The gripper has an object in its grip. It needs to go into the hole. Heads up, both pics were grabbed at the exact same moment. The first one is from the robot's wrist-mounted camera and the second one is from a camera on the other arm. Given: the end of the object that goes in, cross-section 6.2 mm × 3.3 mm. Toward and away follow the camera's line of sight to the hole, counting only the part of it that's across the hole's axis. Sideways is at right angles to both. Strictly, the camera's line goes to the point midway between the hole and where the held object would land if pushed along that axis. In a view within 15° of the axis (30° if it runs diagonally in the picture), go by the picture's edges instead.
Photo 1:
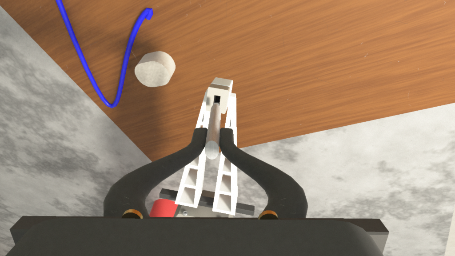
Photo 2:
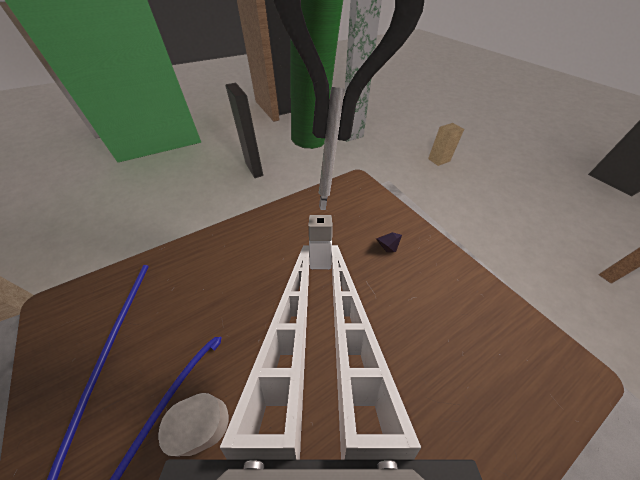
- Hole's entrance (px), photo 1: x=216, y=100
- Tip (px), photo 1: x=216, y=106
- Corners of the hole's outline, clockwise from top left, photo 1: x=214, y=95, x=220, y=96, x=219, y=105, x=213, y=104
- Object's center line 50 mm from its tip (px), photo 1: x=213, y=138
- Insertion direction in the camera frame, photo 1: [0.11, -0.38, 0.92]
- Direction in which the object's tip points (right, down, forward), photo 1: [-0.01, -0.39, 0.92]
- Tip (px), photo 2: x=322, y=208
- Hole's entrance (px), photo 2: x=320, y=220
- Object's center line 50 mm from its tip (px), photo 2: x=334, y=117
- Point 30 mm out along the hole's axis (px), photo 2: x=320, y=172
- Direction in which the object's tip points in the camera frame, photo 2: [-0.12, 0.88, 0.46]
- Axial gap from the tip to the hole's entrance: 9 mm
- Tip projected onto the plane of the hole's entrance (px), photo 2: x=322, y=221
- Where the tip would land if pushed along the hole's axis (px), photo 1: x=218, y=102
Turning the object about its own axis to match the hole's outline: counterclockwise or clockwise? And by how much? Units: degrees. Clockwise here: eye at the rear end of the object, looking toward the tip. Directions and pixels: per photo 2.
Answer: Can't tell exactly from this view: somewhere between 24 deg clockwise and 4 deg counterclockwise. A closer look or another angle would help.
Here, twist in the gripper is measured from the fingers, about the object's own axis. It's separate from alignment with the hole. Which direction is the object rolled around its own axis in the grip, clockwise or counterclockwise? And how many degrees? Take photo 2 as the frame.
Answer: Can't tell exactly from this view: probably between 10 deg clockwise and 18 deg counterclockwise. I'd look again from closer, or from another side.
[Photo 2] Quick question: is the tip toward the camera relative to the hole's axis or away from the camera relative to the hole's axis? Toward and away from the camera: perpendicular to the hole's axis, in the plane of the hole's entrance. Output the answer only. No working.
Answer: Toward
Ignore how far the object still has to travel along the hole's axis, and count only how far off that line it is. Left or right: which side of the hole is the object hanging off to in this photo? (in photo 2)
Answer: right
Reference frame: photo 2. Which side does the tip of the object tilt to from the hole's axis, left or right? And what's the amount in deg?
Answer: Left, 7 deg
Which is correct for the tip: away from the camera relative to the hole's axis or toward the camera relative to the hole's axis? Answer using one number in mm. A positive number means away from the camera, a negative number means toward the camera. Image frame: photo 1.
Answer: 1
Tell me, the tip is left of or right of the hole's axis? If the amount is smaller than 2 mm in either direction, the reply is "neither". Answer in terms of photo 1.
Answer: neither
